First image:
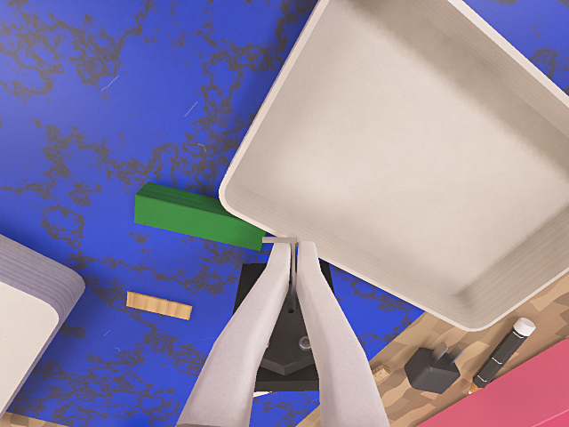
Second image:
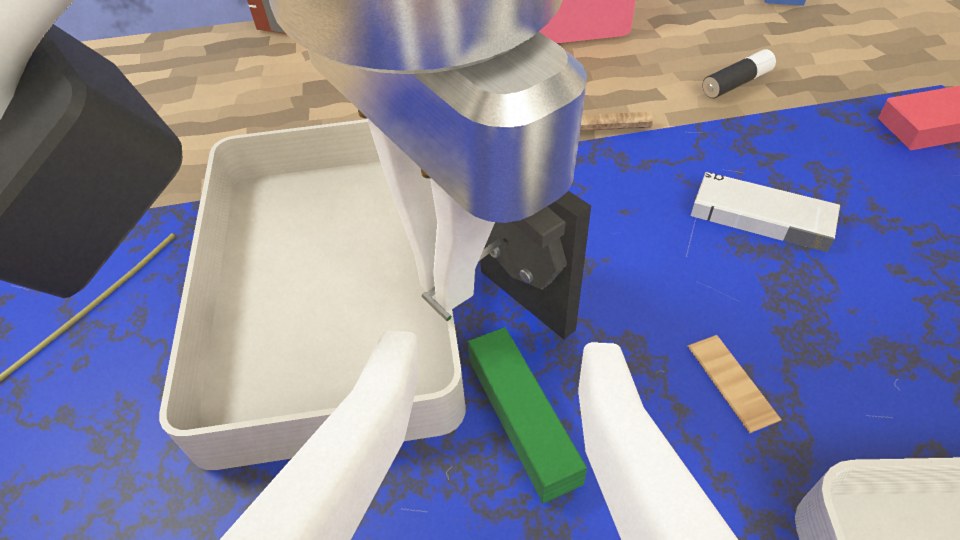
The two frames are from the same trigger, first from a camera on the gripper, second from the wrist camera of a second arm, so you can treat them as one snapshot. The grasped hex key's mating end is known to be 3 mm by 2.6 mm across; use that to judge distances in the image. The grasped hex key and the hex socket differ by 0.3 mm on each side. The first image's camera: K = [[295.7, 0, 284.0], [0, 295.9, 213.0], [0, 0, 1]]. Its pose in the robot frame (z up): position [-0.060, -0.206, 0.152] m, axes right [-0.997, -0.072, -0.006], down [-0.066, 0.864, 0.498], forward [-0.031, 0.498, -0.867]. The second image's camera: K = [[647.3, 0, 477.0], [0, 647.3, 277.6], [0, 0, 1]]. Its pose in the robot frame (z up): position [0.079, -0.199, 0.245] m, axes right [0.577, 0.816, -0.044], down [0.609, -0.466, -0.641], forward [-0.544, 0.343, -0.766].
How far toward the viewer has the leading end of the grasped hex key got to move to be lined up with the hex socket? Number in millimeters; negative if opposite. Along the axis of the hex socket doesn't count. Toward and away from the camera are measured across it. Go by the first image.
0.0
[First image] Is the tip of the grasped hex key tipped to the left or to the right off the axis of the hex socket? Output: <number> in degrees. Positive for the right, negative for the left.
-1
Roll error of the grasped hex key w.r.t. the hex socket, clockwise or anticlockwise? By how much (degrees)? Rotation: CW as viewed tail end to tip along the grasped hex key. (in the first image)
Hard to tell from this view: somewhere between 15 deg clockwise and 33 deg anticlockwise. A closer look or another angle would help.
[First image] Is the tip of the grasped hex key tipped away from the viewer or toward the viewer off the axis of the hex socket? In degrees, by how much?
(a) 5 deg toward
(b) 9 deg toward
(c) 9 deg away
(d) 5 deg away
a
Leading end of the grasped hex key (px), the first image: [294, 308]
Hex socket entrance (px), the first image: [290, 310]
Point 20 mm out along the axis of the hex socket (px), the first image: [289, 281]
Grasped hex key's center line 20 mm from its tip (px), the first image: [293, 276]
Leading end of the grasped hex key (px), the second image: [500, 241]
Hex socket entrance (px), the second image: [506, 241]
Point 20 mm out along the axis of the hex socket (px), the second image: [470, 266]
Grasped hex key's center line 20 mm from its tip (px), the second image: [464, 268]
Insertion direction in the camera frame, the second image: [0.74, -0.53, 0.40]
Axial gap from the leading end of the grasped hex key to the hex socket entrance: 1.6 mm
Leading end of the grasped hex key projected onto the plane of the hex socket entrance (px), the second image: [502, 239]
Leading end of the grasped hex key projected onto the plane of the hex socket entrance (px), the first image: [294, 310]
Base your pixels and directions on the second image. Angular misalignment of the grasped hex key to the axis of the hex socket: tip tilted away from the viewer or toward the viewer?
Toward
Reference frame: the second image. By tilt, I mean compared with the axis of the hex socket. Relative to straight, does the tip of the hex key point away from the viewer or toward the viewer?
toward
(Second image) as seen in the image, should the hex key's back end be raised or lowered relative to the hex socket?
it should be raised.
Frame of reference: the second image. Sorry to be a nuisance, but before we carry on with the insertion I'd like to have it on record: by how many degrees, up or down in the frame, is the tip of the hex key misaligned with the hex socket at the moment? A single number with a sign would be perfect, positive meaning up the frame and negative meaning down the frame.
+2°
